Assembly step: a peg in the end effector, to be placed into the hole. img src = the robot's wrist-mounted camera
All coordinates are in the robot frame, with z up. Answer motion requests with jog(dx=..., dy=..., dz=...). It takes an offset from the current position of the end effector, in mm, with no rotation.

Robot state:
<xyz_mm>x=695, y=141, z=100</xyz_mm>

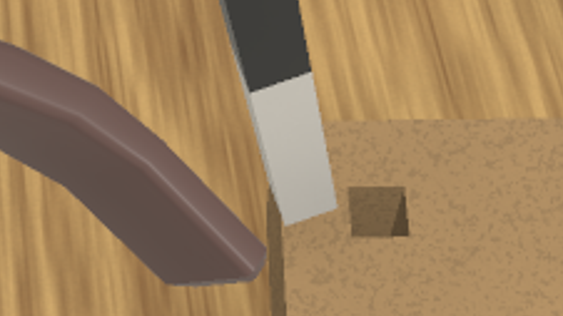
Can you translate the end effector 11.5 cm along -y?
jog(dx=0, dy=-115, dz=0)
